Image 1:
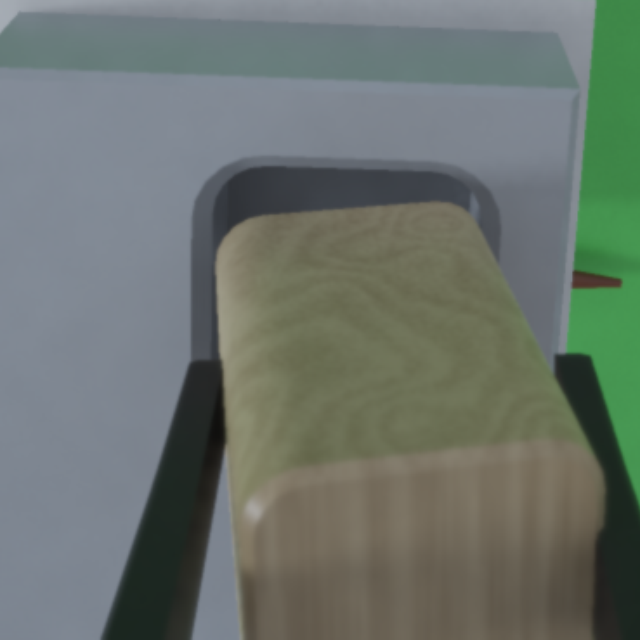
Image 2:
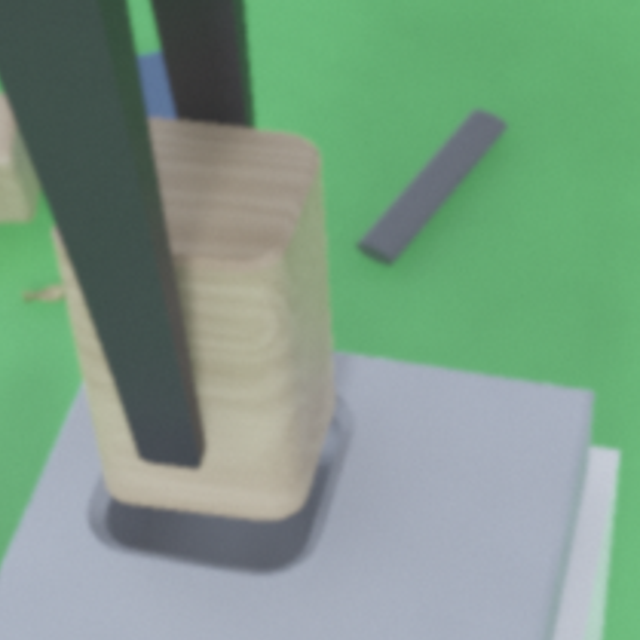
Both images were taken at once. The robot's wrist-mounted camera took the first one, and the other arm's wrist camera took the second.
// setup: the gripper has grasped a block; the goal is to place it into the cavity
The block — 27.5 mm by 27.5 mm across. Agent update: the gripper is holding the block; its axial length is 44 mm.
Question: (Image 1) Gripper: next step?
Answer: Tilt the block's tail end 8.9° left, pivoting on its tip. Turn it 2.9° clockwise, as seen from its tail end. Shift the block 0.9 mm left. Then push it straight in.
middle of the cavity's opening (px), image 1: (344,299)
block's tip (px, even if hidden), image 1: (351,324)
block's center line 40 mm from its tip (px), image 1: (419,583)
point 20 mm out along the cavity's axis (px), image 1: (338,403)
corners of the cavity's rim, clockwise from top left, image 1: (210,171), (485,180), (469,420), (208,414)
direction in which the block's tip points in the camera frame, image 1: [-0.19, -0.26, 0.95]
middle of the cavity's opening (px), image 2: (223,466)
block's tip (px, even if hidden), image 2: (223,443)
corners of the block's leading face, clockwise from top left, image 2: (160,370), (334,391), (293,523), (104,499)
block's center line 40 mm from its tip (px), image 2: (193,211)
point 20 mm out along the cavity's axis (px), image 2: (201,378)
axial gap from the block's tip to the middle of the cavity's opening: 4.4 mm
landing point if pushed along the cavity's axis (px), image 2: (228,461)
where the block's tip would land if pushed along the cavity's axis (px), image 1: (352,303)
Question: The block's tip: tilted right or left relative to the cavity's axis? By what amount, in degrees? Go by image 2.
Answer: left, 4.2°
